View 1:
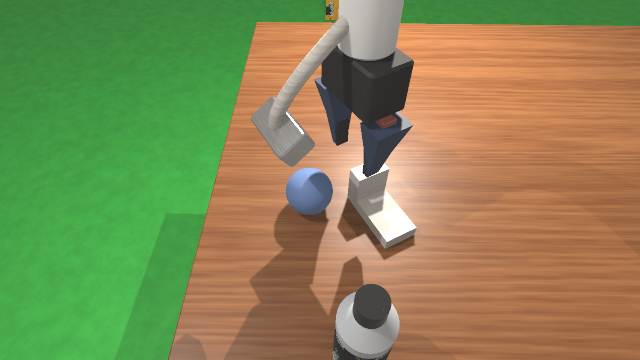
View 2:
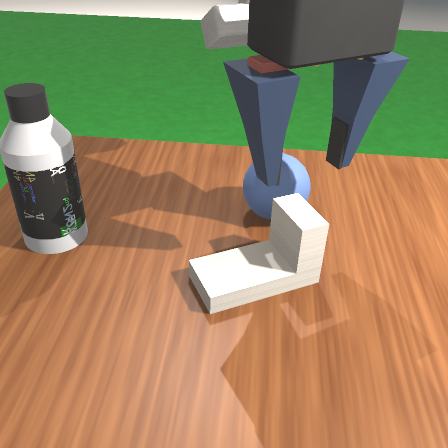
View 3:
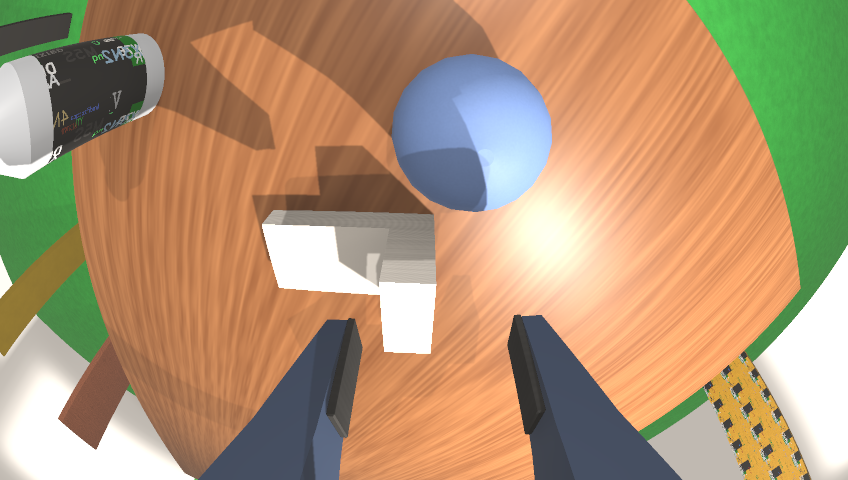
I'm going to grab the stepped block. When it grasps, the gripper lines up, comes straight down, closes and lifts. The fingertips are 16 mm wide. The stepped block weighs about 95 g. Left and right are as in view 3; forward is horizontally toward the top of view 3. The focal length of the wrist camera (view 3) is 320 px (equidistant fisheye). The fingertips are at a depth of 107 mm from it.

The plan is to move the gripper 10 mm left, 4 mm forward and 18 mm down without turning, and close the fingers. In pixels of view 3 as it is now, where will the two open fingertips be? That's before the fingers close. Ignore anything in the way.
(341, 289) and (478, 287)

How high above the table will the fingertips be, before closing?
59 mm

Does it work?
No.

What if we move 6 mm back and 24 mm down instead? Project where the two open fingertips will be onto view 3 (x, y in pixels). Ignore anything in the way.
(370, 298) and (497, 296)

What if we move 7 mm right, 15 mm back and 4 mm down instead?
(383, 350) and (518, 346)

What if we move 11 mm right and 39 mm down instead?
(398, 266) and (516, 263)

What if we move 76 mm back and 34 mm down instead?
(386, 371) and (475, 370)

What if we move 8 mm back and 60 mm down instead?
(380, 253) and (484, 251)

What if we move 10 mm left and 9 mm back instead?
(336, 347) and (477, 347)

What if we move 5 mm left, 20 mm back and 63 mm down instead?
(373, 268) and (472, 266)

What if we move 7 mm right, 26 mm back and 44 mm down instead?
(393, 300) and (498, 297)
